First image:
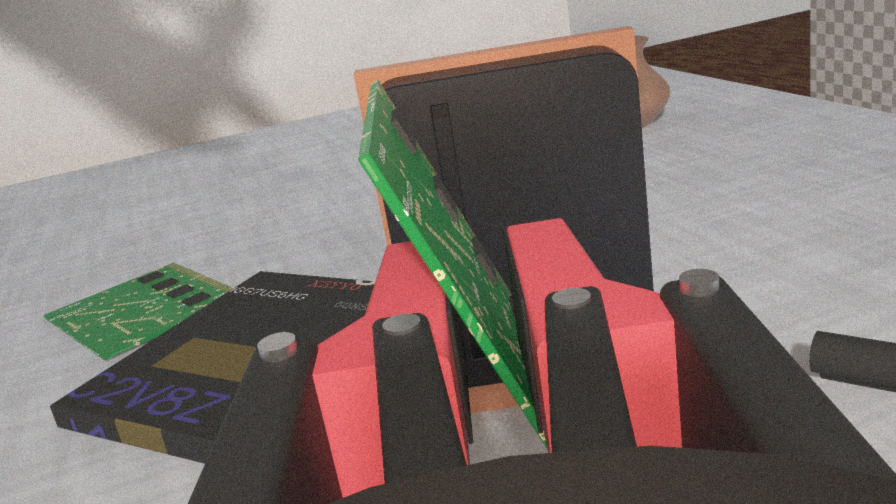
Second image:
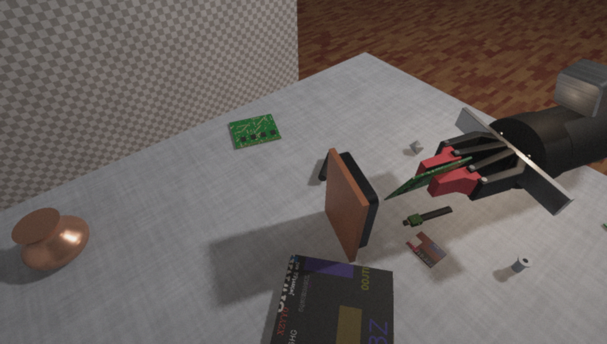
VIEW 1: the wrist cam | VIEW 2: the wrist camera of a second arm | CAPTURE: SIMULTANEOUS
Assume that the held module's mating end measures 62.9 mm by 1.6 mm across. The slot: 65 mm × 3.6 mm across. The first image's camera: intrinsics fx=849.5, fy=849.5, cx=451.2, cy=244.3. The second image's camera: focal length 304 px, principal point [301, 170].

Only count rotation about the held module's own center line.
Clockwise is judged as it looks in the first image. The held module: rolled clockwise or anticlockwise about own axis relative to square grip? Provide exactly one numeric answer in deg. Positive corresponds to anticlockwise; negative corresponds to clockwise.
22

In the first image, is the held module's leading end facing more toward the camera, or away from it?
away
